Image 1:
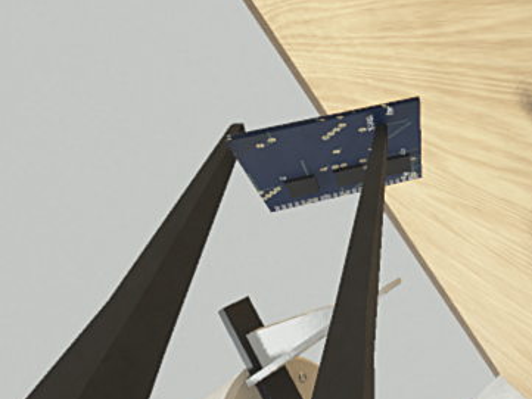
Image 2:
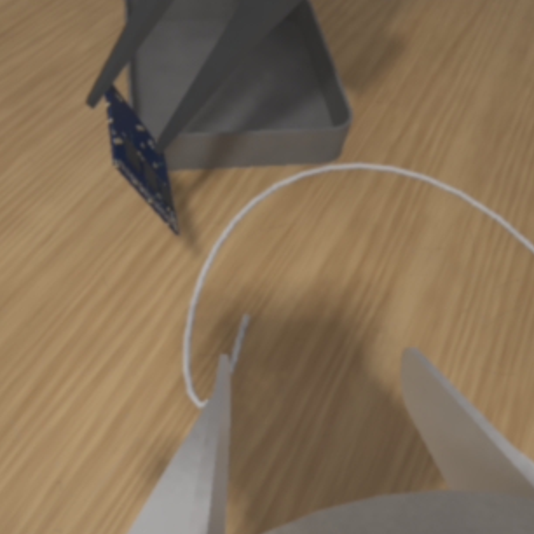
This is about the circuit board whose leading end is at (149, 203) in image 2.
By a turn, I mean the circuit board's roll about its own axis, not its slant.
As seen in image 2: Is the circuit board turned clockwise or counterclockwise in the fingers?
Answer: clockwise
